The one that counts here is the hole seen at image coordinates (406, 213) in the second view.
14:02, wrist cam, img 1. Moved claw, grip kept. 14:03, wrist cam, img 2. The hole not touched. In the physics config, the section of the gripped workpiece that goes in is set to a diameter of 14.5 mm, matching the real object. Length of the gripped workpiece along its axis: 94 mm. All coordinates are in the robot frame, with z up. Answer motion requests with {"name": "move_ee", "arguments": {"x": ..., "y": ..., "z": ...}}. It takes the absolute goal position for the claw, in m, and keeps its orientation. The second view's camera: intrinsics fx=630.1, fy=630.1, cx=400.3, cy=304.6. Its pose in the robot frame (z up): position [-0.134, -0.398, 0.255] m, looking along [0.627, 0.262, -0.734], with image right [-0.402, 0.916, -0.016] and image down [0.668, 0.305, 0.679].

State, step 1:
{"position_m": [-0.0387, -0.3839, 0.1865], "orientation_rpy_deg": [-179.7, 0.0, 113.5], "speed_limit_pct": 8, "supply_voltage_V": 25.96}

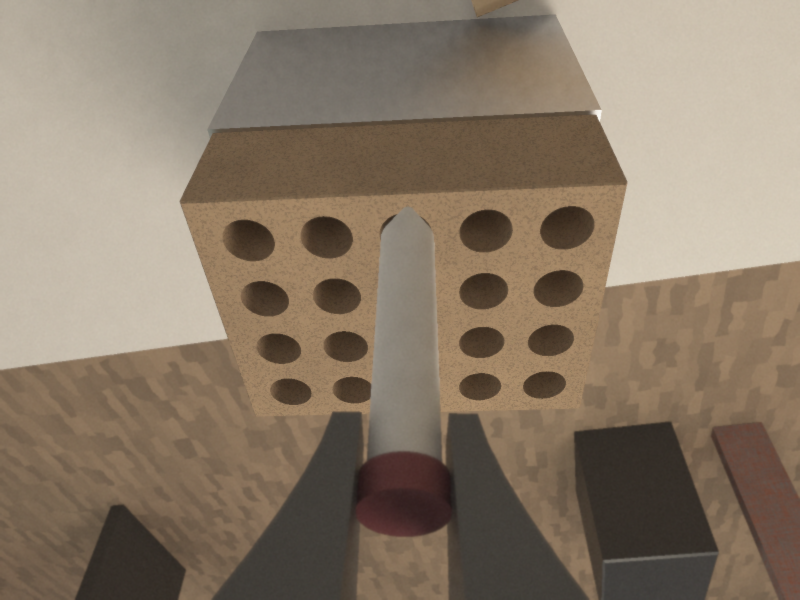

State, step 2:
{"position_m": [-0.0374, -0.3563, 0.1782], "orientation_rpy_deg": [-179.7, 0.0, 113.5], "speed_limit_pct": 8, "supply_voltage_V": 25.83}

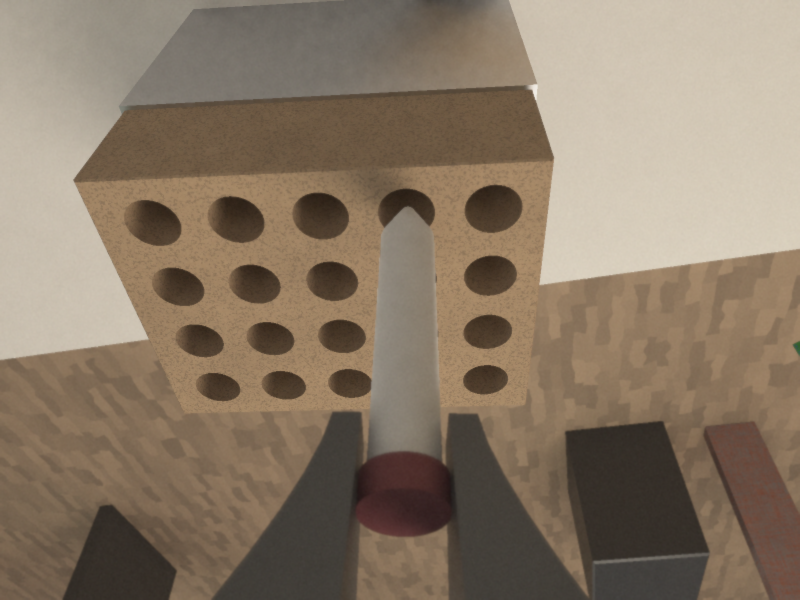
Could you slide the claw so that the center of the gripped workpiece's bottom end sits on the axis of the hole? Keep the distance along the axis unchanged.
{"name": "move_ee", "arguments": {"x": -0.0367, "y": -0.3565, "z": 0.1782}}
